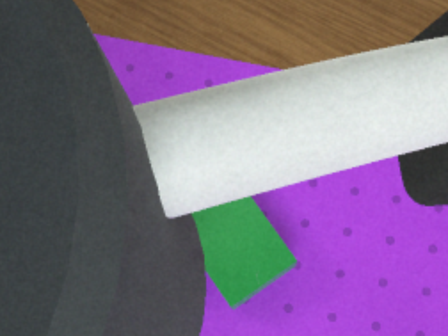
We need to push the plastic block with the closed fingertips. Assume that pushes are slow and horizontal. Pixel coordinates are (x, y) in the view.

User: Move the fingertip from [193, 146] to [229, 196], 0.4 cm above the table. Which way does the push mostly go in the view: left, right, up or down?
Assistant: down

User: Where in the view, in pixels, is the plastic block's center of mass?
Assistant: [231, 238]

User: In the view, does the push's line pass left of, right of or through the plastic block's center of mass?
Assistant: Right of it

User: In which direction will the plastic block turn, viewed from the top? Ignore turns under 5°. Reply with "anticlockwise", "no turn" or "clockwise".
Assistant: clockwise
